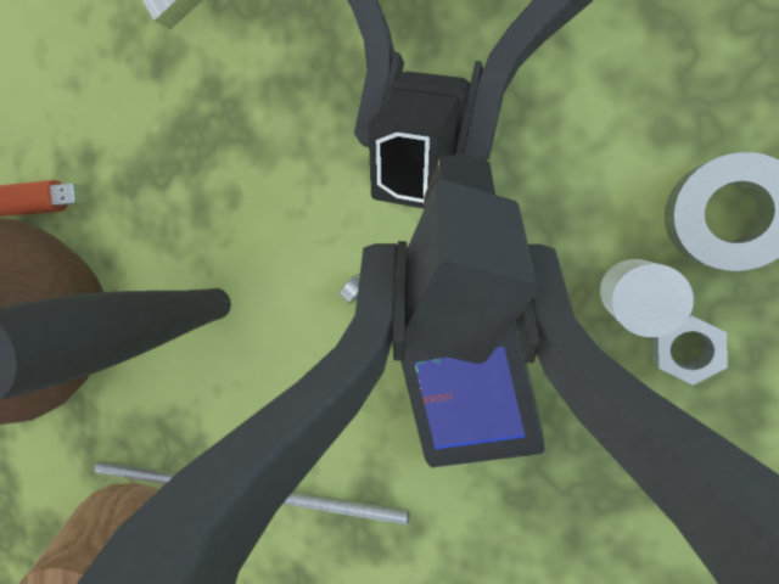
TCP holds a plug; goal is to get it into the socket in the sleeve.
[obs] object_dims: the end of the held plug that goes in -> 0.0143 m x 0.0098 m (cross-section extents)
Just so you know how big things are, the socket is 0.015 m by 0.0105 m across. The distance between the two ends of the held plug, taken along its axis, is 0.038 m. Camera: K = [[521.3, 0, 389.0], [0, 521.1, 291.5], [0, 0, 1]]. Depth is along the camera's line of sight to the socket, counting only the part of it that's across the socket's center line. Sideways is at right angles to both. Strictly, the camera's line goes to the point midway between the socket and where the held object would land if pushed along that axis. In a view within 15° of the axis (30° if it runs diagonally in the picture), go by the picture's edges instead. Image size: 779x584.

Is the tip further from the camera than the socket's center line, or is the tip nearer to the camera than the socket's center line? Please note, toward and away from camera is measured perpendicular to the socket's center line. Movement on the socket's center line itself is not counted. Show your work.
Tip at (453, 183), socket at (402, 167)
Gap along the axis ≈ 6.5 mm
Pushed straight in, it lands at (460, 168)
Its miss has a component of 28.3 px nearer to the camera
Scale that way ≈ 3.89 px/mm
Offset = 28.3 / 3.89 = 7.3 mm
Answer: nearer

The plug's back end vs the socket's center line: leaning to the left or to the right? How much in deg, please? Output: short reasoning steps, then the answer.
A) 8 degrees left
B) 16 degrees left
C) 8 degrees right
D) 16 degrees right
Tip at (453, 183)
30 mm back along its center line: (461, 282)
If it were straight, that would be at (411, 272)
The difference has a component of 48.3 px to the right
At about 5.87 px/mm, that's 48.3 / 5.87 = 8.2 mm
Its back end leans asin(8.2 / 30) = 16° that way, so its tip points to the left
Answer: D

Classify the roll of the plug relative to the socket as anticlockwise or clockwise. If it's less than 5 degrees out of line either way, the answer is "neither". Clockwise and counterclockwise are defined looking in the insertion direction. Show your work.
Across its tip, its midline runs from (431, 176) to (475, 189)
Matched to the socket, that would run from (430, 183) to (477, 183)
So it's rolled about 18° clockwise
Answer: clockwise
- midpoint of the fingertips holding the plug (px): (457, 251)
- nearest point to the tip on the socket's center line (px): (393, 181)
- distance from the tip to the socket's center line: 13.6 mm
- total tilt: 17 degrees
